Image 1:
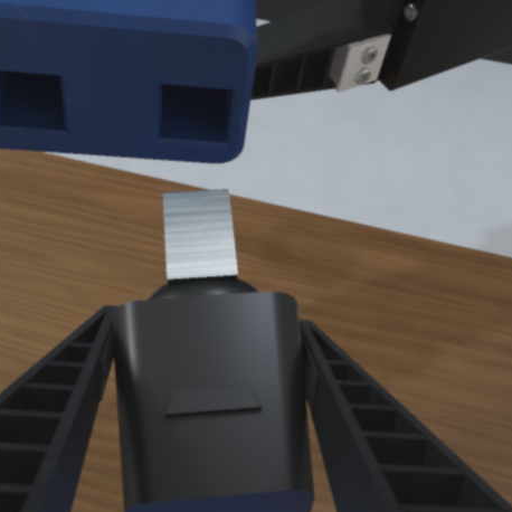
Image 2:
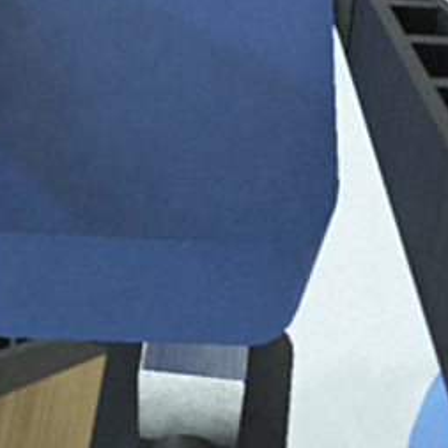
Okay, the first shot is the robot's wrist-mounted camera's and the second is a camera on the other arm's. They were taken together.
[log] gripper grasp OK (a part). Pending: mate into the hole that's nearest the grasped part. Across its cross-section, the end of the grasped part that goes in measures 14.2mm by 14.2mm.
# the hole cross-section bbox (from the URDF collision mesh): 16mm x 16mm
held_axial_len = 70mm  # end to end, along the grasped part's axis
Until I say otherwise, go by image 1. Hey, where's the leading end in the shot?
[197, 210]
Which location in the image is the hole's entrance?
[195, 117]
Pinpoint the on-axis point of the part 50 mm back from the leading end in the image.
[213, 417]
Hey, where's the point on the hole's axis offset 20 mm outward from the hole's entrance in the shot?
[193, 180]
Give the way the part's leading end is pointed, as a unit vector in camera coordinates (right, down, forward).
[-0.10, -0.87, 0.48]
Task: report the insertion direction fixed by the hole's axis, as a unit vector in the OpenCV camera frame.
[-0.03, -0.84, 0.54]
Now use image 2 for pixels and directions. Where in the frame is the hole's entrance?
[164, 248]
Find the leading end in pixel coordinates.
[198, 328]
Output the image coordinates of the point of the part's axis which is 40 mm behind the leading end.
[190, 439]
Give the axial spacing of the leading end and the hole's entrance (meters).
0.0232 m
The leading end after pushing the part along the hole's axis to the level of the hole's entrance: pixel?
[212, 259]
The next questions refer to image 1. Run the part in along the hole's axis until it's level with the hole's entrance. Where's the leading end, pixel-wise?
[198, 136]
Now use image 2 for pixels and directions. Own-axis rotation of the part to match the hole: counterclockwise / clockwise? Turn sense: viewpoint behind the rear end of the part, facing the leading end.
Clockwise
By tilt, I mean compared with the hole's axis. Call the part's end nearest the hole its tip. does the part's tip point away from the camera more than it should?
yes
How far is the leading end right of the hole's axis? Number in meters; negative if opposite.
0.0061
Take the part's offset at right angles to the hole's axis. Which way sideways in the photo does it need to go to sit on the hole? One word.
left
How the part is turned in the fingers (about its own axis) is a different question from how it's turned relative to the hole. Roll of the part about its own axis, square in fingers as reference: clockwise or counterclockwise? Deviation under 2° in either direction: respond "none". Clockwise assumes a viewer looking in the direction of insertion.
Counterclockwise
